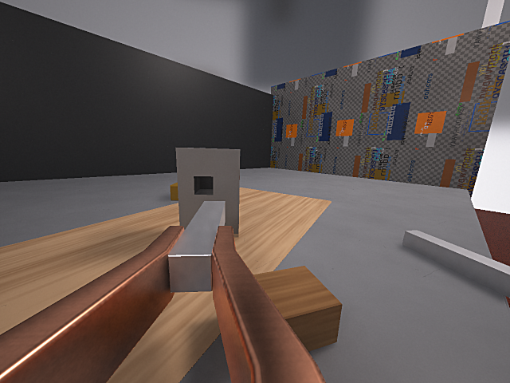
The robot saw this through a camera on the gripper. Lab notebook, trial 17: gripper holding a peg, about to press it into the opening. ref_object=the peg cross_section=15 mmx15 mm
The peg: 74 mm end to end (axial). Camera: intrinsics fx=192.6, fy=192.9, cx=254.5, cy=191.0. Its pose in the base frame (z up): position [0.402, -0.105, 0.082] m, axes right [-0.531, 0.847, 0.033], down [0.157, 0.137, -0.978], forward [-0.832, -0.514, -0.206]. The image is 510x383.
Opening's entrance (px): (203, 185)
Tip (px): (215, 210)
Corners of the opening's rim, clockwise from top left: (193, 176), (213, 176), (213, 194), (194, 194)
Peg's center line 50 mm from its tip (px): (202, 242)
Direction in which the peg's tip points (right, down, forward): [-0.08, -0.21, 0.97]
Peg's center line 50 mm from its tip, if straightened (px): (202, 242)
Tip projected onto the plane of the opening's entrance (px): (218, 202)
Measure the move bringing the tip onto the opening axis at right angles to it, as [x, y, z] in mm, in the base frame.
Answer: [7.1, -9.5, 14.3]
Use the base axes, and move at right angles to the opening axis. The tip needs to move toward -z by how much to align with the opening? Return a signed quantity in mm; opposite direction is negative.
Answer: -14
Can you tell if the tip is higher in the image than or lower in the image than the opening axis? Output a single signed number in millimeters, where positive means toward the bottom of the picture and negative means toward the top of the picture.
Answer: 15
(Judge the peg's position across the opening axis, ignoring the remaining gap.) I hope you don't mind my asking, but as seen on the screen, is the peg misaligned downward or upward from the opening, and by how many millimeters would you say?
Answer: Downward, 15 mm
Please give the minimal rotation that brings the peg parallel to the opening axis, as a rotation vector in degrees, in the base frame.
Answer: [0, 0, 0]
